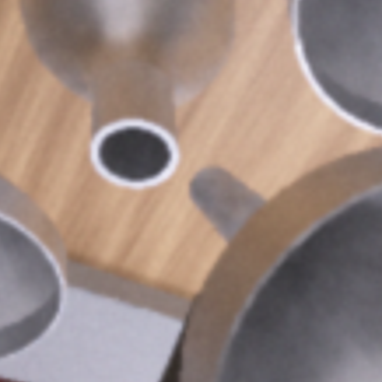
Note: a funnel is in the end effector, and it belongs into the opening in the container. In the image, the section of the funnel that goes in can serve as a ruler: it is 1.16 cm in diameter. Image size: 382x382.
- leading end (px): [211, 188]
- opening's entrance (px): [135, 155]
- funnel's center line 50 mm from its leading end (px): [331, 299]
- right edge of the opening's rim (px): [171, 154]
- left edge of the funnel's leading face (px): [188, 191]
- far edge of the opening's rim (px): [137, 182]
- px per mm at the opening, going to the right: 5.3
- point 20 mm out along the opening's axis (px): [136, 226]
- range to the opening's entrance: 17.8 cm
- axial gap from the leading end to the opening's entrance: 5.2 mm
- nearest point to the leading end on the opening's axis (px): [135, 172]
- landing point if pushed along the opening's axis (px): [209, 171]
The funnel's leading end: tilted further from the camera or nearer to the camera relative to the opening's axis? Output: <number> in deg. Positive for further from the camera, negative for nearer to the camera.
+19
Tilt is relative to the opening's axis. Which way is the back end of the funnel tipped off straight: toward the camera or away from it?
The back end is tipped toward the camera.
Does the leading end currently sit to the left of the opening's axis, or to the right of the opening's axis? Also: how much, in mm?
right, 14.2 mm
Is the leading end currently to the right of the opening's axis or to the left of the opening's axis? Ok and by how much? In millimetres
right, 14.2 mm
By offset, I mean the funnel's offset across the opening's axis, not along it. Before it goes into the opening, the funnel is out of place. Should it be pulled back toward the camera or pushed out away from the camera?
Pulled back
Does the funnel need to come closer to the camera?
Yes.
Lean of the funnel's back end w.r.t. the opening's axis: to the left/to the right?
right
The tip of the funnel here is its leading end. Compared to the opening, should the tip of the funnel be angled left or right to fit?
Right.
